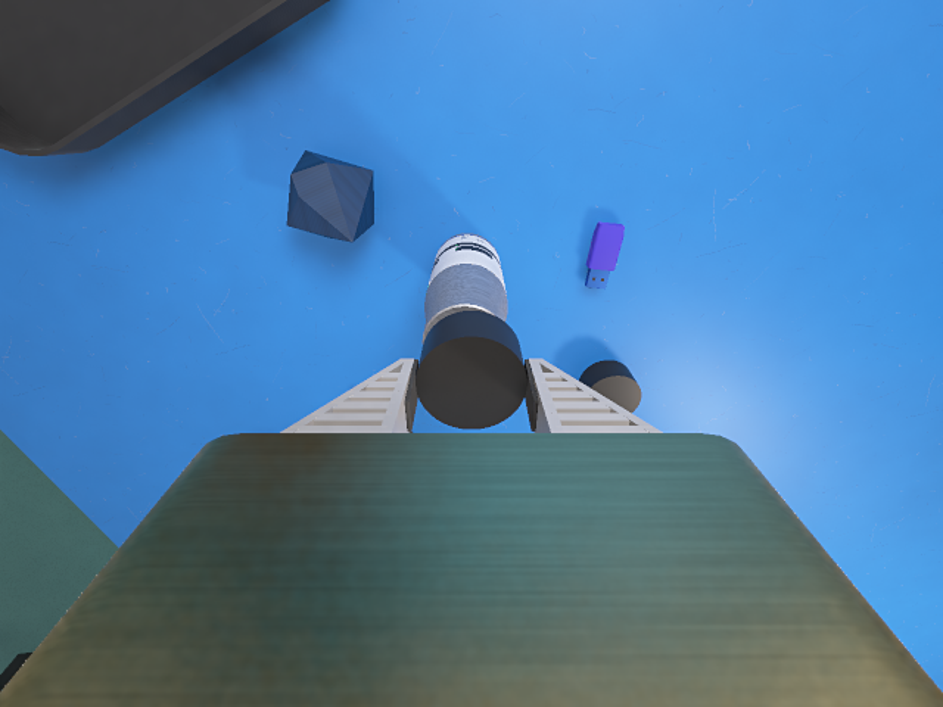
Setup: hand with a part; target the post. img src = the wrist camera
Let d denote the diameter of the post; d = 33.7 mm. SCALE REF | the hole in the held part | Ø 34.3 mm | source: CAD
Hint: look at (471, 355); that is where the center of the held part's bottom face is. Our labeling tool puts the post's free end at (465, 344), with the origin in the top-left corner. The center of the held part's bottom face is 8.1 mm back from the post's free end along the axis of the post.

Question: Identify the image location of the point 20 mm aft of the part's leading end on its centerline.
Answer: (471, 385)
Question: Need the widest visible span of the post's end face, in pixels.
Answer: 82 px
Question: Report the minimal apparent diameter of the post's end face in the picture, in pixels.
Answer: 72 px
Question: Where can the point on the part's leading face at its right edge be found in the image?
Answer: (520, 356)
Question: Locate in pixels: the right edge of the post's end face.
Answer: (506, 345)
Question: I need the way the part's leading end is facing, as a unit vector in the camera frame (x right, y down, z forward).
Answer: [0.00, -0.49, 0.87]
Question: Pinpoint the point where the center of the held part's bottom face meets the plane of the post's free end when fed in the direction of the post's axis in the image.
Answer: (471, 345)
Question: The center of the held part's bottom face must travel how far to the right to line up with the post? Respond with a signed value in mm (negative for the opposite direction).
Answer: -3
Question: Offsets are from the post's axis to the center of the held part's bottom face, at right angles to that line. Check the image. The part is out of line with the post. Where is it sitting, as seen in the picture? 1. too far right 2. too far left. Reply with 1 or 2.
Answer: 1
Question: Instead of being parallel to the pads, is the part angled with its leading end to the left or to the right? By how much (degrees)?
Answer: 0.0°
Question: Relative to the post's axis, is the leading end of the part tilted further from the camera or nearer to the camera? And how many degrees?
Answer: 0.0°
